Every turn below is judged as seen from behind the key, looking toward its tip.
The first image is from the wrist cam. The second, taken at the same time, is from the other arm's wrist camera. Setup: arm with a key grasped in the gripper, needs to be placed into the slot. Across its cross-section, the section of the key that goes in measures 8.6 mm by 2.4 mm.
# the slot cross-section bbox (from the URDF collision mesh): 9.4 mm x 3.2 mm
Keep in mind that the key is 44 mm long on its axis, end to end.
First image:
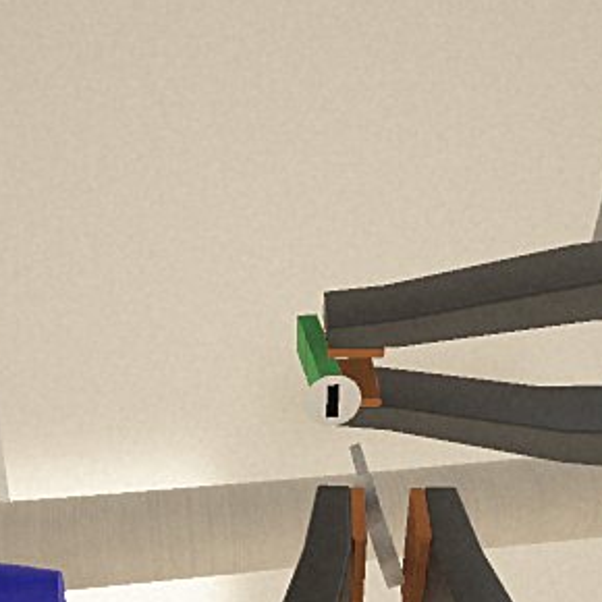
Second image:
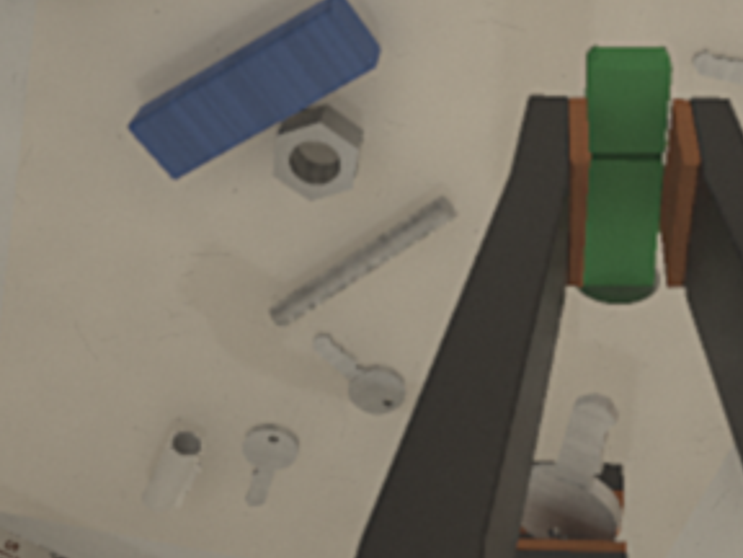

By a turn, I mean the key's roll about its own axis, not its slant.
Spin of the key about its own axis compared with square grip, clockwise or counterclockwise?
counterclockwise
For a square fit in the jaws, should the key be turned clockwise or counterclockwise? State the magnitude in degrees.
19° clockwise
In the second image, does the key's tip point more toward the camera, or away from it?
toward
